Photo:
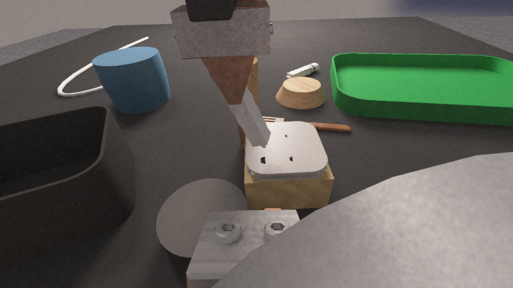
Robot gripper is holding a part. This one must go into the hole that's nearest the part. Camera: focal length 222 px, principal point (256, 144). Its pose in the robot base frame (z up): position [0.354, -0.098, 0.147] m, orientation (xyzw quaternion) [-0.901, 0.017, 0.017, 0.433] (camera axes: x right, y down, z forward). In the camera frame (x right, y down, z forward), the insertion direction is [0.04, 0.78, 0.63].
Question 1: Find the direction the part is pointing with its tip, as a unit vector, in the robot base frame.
[0.37, -0.01, -0.93]
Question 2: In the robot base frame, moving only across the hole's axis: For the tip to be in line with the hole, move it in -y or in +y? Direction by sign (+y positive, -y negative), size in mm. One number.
0
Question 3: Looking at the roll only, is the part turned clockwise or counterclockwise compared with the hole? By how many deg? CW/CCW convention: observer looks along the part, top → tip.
Unclear from this view: somewhere between 24.0° clockwise and 10.0° counterclockwise. I'd look again from closer, or from another side.
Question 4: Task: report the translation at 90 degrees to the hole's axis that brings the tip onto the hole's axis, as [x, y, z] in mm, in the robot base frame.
[-1.5, 0.0, 0.0]
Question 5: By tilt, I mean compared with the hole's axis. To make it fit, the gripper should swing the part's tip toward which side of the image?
Left
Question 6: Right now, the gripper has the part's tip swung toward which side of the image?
Right
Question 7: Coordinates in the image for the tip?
(264, 144)
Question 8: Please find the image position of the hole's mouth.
(263, 160)
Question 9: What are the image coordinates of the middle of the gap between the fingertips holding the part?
(235, 94)
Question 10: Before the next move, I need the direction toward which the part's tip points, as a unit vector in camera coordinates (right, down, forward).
[0.41, 0.71, 0.57]
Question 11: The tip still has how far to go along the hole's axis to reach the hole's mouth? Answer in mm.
14 mm
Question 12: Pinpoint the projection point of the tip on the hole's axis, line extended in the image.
(262, 145)
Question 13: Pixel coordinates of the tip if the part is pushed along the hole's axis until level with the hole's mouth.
(265, 160)
